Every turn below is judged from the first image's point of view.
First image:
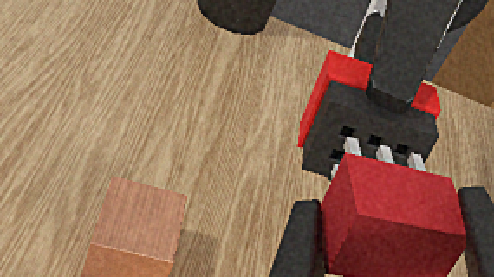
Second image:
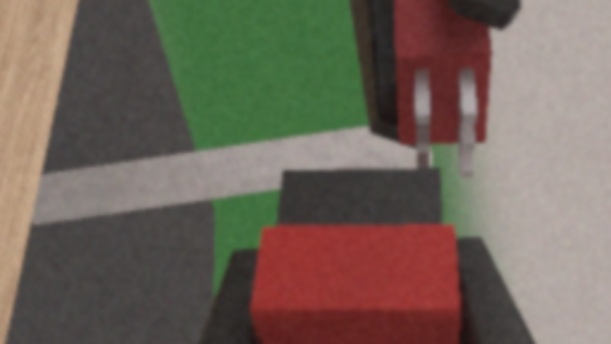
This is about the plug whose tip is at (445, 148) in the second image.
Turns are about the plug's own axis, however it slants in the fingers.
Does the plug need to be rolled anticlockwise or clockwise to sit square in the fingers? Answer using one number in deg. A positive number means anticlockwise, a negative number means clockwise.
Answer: 27
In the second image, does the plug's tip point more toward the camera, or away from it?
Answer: Toward
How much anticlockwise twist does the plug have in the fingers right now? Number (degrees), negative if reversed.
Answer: -27
